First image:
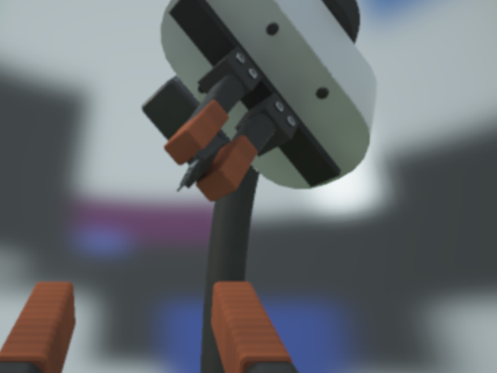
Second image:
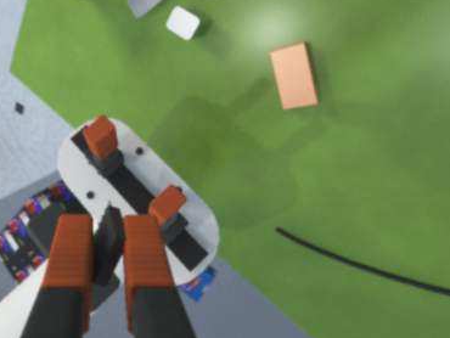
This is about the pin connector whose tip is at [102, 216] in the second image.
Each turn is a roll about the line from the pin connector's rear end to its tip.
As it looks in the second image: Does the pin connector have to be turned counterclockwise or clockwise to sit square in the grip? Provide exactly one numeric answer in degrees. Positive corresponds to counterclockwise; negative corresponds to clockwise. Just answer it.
23
